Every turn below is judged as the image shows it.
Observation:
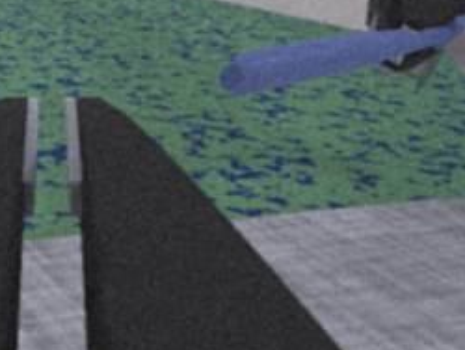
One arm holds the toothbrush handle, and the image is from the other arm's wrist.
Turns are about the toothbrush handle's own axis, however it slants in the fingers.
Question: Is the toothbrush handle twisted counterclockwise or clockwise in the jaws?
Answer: Clockwise
